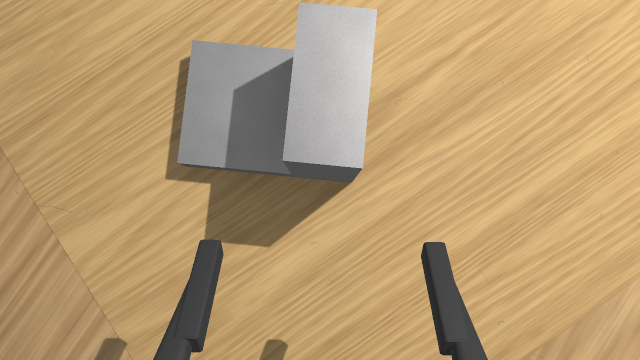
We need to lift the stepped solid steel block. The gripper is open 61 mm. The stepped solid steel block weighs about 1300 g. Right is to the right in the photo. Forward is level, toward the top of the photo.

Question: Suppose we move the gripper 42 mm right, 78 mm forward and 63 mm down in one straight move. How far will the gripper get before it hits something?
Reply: About 43 mm

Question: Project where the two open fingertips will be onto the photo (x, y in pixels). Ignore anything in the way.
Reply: (346, 65) and (481, 66)

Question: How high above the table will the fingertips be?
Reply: 27 mm
